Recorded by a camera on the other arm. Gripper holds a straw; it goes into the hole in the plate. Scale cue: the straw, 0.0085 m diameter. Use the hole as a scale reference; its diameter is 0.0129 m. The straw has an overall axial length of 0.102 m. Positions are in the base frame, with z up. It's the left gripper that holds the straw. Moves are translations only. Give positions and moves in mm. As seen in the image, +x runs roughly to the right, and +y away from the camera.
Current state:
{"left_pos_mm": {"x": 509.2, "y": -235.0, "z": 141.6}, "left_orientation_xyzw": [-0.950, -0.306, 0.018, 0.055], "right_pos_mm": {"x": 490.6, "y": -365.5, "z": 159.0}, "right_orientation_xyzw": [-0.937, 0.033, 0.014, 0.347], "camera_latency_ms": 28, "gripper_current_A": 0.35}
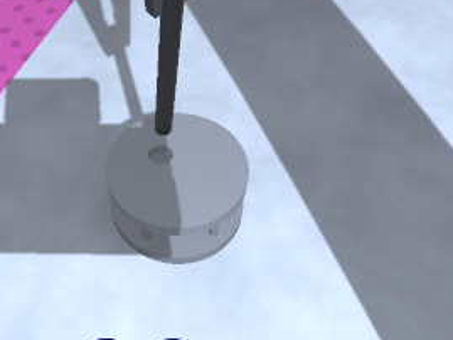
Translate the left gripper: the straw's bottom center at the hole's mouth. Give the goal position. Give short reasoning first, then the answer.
Now at {"x": 509.2, "y": -235.0, "z": 141.6}
Move by {"x": -1.4, "y": 5.3, "z": -27.3}
x: 509.2 - 1.4 = 507.8
y: -235.0 + 5.3 = -229.7
z: 141.6 - 27.3 = 114.3
Final answer: {"x": 507.8, "y": -229.7, "z": 114.3}
